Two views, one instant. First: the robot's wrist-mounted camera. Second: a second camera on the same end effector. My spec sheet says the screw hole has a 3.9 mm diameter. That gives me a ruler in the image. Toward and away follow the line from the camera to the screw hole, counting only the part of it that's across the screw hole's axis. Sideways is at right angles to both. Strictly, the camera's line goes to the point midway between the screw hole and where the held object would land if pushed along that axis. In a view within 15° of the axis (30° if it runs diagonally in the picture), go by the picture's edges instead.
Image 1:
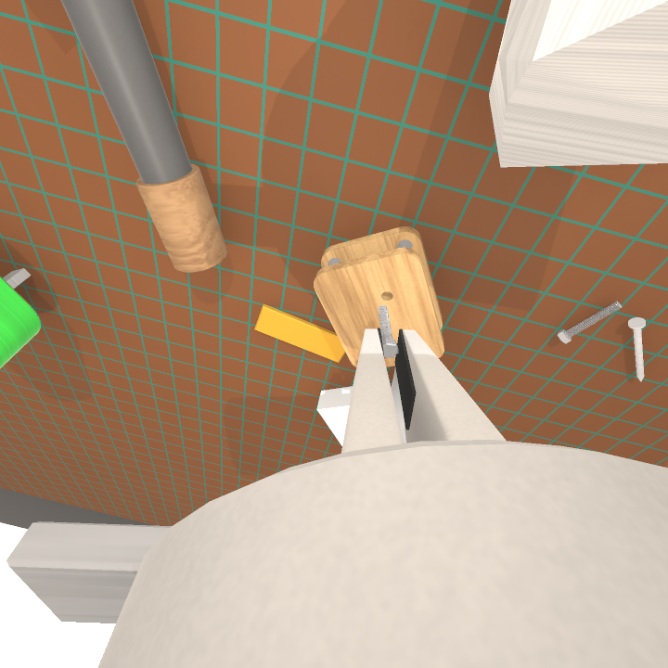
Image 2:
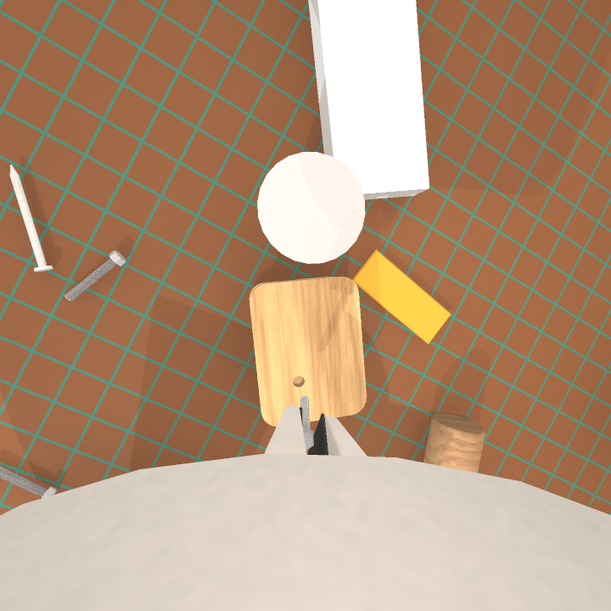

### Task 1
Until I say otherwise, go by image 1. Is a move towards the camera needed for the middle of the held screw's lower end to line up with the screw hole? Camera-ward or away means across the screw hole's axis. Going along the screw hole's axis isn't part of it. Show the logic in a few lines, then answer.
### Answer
Image 1: tip at [382, 308], screw hole at [387, 296]
Image 2: tip at [304, 400], screw hole at [298, 381]
Let g be the gap along the axis, d the offset away from image 1's camera, and s the offset to the right in image 1
s ≈ -1.0 mm
In image 1 it looks 4.1 mm out along the axis: 0.61 g + 0.8 d + 0.01 s = 4.1
In image 2 it looks 5.9 mm out along the axis: 0.33 g - 0.71 d - 0.62 s = 5.9
Solving: g = 10.2 mm, d = -2.7 mm
Answer: No

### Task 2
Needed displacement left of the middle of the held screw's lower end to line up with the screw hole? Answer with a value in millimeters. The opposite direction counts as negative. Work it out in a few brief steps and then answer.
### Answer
Tip at [382, 308], screw hole at [387, 296]
Gap along the axis ≈ 10.2 mm
Pushed straight in, it lands at [384, 289]
Its miss has a component of 3.1 px left
Scale that way ≈ 3.0 px/mm
Offset = 3.1 / 3.0 = 1.0 mm
Answer: -1.0

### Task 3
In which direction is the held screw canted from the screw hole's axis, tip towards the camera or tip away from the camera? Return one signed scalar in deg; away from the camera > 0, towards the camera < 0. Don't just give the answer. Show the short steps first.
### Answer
Tip at [382, 308]
20 mm back along its center line: [388, 346]
If it were straight, that would be at [378, 354]
The difference has a component of 8.0 px towards the camera
At about 2.56 px/mm, that's 8.0 / 2.56 = 3.1 mm
Its tail end leans asin(3.1 / 20) = 9° that way, so its tip points away from the camera
Answer: 9
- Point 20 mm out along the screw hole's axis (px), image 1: [383, 336]
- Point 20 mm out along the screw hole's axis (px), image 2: [309, 402]
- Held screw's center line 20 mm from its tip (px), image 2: [304, 436]
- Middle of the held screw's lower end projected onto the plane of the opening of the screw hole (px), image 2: [299, 389]

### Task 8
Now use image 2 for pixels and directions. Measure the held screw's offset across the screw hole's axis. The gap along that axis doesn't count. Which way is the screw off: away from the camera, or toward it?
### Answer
away

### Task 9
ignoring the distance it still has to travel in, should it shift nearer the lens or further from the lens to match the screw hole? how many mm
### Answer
nearer the lens, 2.7 mm
